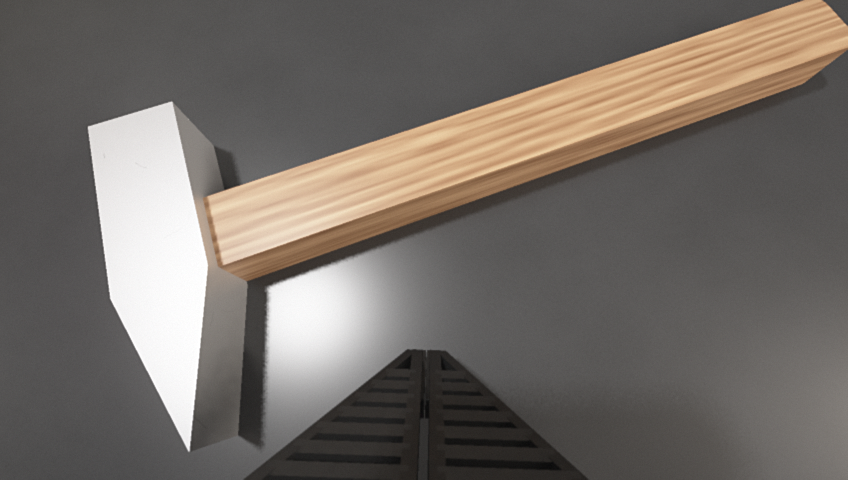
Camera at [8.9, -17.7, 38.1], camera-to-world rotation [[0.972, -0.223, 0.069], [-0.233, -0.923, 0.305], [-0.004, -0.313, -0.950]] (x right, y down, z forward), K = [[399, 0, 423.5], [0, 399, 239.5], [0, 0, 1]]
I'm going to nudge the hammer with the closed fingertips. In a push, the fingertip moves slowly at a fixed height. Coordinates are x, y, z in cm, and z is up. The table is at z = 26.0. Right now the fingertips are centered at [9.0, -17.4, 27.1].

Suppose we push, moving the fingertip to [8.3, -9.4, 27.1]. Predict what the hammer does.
It slides, and turns counterclockwise by about 35° (seen from above).

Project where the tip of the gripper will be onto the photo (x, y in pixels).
[349, 114]

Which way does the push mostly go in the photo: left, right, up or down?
up

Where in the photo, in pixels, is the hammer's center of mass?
[230, 226]

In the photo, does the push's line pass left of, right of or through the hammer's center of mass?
Right of it

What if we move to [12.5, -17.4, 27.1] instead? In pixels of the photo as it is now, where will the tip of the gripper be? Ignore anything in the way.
[553, 326]

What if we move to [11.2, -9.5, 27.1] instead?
[436, 101]

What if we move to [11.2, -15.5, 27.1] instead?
[486, 274]

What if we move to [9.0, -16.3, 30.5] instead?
[412, 294]
